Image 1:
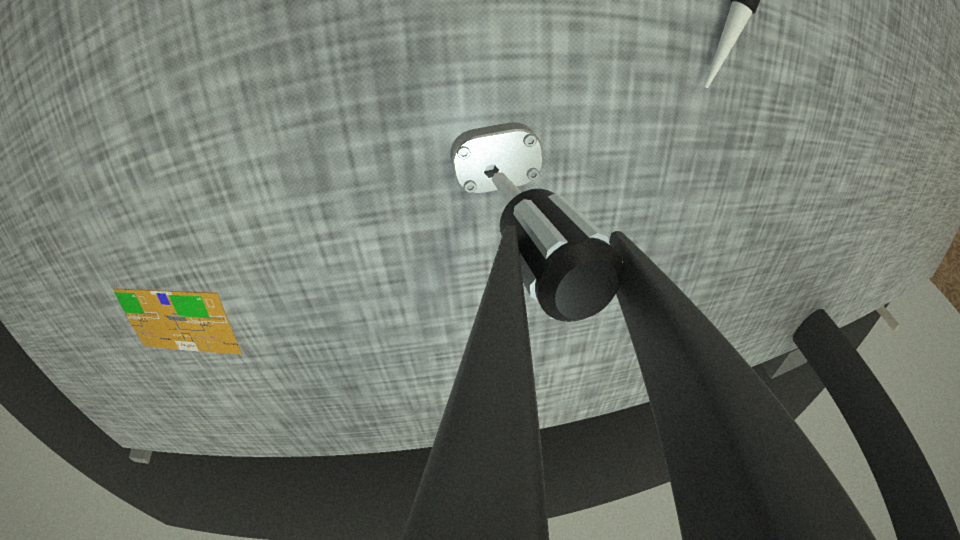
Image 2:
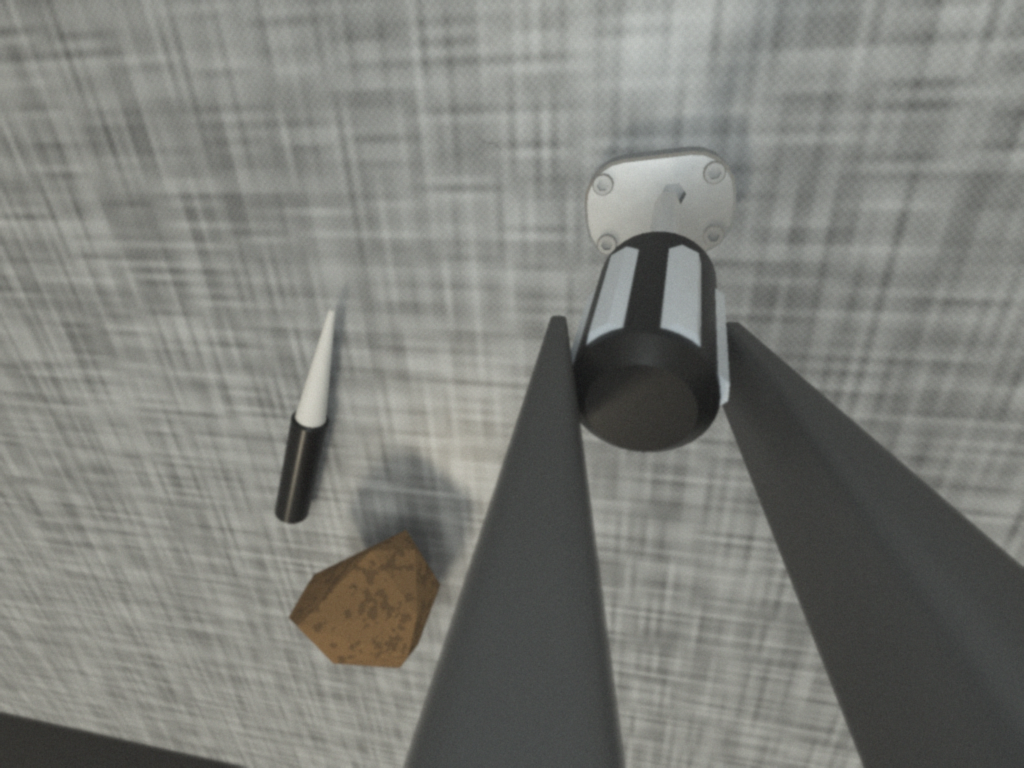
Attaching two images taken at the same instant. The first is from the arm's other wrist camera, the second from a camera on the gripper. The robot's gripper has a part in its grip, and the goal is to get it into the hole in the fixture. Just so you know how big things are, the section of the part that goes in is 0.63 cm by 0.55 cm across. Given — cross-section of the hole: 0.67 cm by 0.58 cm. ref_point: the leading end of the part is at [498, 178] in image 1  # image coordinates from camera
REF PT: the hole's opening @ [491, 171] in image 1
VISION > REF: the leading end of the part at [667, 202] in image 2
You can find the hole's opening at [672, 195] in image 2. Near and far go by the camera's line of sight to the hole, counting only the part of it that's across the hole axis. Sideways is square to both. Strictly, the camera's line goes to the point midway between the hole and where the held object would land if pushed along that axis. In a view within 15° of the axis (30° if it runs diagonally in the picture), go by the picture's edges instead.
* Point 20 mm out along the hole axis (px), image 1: [501, 193]
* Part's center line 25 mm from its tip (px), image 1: [516, 200]
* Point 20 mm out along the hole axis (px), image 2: [674, 212]
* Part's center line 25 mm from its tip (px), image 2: [662, 243]
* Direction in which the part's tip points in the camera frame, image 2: [0.25, -0.59, 0.77]
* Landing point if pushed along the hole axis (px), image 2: [667, 196]
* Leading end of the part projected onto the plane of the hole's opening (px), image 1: [494, 170]
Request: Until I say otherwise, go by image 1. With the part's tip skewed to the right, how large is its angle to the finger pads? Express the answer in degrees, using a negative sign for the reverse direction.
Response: -13
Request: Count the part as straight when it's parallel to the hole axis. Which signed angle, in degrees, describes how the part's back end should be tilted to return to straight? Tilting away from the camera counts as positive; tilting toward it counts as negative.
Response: +7°
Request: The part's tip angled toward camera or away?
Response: away
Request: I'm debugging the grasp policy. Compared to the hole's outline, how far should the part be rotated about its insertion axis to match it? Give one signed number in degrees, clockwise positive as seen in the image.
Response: -9°
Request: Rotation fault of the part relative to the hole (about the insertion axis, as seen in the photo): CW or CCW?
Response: CW
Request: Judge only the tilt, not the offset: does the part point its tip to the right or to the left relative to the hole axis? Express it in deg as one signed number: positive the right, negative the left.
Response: -5
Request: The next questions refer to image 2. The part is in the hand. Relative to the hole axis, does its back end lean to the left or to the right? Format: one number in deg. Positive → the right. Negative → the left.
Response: -2
